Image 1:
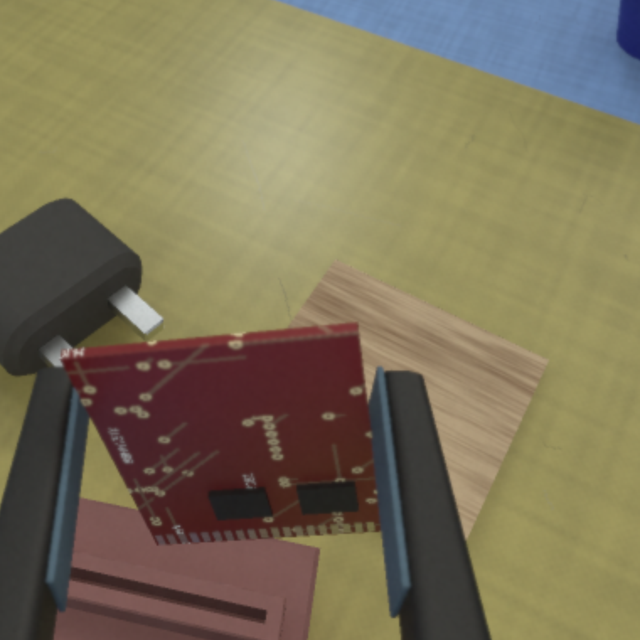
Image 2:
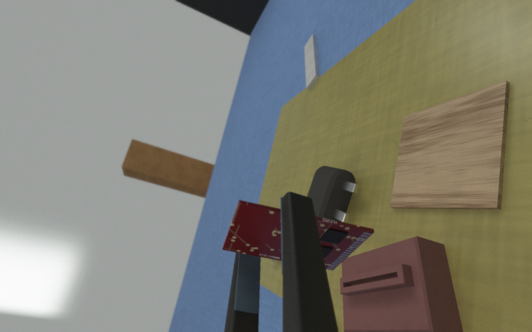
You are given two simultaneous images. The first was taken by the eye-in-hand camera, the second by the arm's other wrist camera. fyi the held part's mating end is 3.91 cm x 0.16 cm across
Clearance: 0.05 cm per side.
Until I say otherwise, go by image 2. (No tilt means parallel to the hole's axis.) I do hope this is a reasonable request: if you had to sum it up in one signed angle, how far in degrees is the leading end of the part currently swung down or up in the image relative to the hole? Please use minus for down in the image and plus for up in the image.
+2°

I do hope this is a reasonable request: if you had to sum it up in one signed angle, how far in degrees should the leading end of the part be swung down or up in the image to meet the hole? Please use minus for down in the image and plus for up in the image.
-2°

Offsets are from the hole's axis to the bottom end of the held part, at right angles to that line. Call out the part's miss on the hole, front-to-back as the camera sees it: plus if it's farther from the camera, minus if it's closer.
-16 mm

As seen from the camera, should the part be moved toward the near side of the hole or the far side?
far

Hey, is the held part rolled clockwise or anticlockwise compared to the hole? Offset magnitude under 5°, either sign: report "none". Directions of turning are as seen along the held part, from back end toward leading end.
anticlockwise

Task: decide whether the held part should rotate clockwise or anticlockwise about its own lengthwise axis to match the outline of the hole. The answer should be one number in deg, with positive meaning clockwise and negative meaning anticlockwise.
+11

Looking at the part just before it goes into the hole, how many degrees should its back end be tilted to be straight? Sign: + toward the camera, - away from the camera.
+10°

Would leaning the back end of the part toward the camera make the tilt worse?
No

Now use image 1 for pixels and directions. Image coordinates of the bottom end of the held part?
[268, 534]

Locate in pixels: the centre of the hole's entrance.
[162, 593]

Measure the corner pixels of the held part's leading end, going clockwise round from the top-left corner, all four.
[158, 536], [382, 522], [383, 532], [157, 545]

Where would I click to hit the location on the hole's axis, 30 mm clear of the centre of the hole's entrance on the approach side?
[153, 531]

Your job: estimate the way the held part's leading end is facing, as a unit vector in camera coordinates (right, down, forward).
[0.18, 0.70, 0.69]

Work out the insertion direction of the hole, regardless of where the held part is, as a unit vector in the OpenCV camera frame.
[0.00, 0.67, 0.74]

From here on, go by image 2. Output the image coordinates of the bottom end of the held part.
[351, 251]

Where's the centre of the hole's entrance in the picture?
[367, 280]

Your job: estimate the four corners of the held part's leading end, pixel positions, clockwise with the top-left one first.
[333, 267], [373, 229], [374, 232], [333, 270]

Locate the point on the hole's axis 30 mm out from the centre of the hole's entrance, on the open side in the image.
[318, 269]

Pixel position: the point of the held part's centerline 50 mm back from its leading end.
[243, 230]

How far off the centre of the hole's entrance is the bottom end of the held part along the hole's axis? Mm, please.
25 mm

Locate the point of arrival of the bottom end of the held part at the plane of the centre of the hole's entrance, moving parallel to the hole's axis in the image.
[393, 262]

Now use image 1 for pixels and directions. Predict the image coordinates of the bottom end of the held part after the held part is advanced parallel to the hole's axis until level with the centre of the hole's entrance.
[263, 585]

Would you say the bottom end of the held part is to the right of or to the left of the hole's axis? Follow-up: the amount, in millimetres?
right, 19 mm

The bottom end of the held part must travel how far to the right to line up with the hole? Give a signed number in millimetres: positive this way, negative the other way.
-19
